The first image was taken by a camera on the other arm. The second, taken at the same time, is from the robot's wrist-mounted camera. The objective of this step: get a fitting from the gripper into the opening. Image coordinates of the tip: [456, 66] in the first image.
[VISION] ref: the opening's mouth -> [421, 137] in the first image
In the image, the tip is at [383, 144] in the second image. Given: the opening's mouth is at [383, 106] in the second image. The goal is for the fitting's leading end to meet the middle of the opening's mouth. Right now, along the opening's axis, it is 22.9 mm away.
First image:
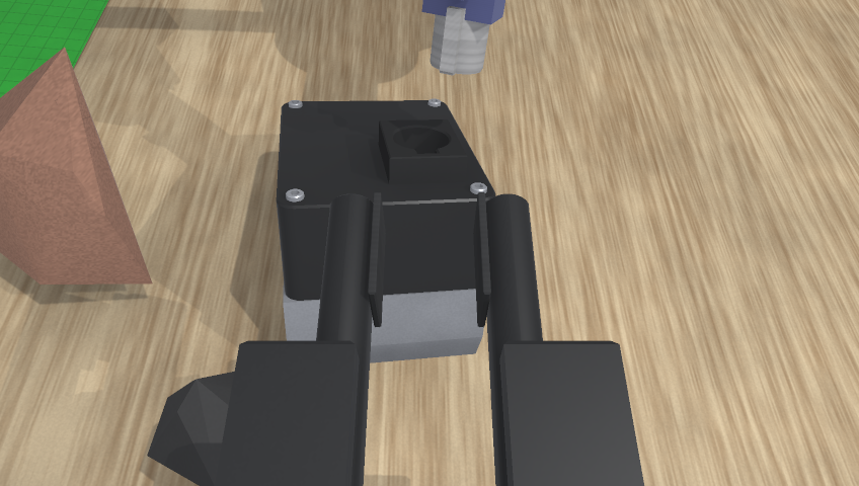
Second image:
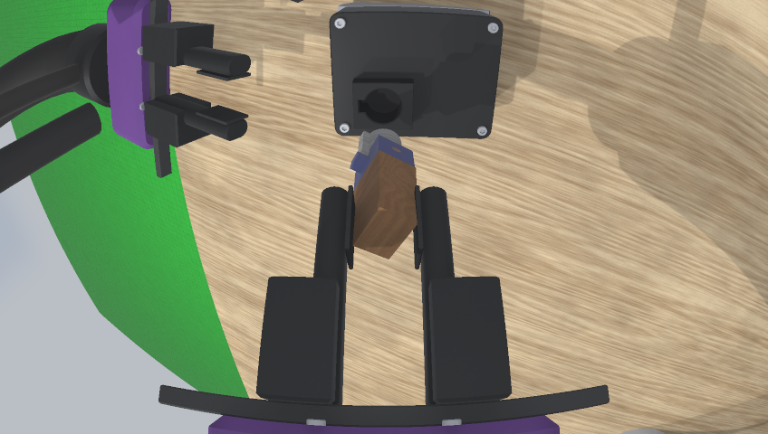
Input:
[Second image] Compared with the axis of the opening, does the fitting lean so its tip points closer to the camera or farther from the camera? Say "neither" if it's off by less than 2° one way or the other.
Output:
closer

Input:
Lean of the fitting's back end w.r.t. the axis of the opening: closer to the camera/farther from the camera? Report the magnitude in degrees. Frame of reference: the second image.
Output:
farther, 4°

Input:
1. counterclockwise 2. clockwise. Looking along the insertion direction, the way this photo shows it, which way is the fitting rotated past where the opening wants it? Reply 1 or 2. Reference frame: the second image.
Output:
2

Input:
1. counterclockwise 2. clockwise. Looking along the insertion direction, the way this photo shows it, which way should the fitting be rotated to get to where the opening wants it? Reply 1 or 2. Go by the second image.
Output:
1

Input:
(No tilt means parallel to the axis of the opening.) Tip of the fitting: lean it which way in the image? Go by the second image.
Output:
Right

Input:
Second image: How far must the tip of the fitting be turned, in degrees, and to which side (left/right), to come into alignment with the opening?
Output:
2 degrees, right

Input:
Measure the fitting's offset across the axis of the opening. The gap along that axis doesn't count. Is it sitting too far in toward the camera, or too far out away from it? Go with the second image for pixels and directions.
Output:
Too far out away from it

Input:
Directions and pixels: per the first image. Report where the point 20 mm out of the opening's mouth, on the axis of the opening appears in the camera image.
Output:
[424, 76]

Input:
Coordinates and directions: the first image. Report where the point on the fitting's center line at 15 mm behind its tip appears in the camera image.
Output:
[463, 16]

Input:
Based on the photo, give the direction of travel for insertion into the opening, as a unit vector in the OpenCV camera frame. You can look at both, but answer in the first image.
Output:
[-0.06, 0.83, 0.55]

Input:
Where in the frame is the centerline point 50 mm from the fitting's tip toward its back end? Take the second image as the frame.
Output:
[384, 215]

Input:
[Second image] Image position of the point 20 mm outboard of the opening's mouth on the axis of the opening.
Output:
[381, 121]

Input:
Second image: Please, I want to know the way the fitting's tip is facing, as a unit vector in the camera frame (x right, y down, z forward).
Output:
[-0.01, -0.64, 0.77]

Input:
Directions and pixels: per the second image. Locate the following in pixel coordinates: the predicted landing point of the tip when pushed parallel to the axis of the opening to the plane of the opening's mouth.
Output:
[384, 125]

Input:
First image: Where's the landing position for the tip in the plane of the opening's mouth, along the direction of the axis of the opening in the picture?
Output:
[450, 135]

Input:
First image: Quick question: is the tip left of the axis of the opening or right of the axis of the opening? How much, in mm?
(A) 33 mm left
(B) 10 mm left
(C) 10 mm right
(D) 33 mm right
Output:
C

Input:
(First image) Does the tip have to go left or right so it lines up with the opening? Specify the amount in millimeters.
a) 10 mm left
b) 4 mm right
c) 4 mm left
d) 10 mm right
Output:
a
